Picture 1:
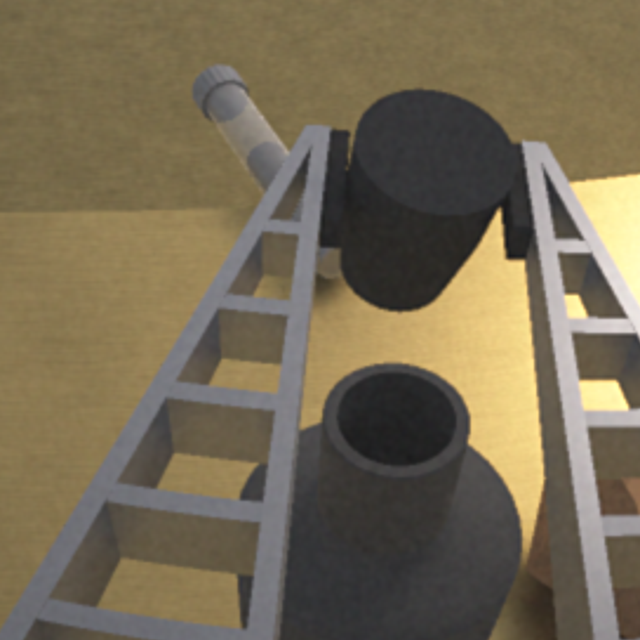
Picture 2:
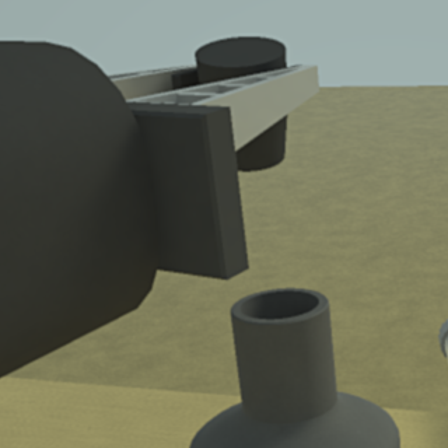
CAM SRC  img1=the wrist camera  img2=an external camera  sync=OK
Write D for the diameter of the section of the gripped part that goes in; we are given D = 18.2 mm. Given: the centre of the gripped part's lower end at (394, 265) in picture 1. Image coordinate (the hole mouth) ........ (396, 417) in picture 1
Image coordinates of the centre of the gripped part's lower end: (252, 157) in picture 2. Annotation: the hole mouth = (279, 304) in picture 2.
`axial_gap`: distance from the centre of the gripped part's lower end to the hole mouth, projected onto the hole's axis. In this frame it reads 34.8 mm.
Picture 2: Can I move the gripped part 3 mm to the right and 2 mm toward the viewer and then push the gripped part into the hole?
No. Tilt the gripped part's tail end 11° away from the viewer, pivoting on its leading end. Then make that move, and guide it straight in.
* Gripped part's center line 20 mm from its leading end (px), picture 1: (428, 172)
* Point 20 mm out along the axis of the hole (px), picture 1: (409, 338)
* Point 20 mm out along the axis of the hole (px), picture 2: (270, 222)
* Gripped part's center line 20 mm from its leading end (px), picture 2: (242, 71)
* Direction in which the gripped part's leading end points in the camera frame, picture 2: [0.03, 0.83, 0.56]
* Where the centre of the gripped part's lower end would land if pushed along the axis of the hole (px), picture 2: (268, 302)
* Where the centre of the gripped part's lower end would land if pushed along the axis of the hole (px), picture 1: (375, 414)
